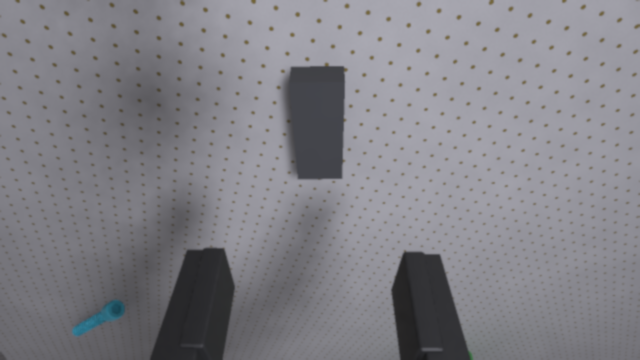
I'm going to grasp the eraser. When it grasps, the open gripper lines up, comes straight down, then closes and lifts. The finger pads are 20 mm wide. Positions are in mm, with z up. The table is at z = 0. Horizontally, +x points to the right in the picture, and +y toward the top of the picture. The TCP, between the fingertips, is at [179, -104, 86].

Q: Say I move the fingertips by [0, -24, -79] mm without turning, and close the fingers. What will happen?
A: It's held firmly, and lifts cleanly.
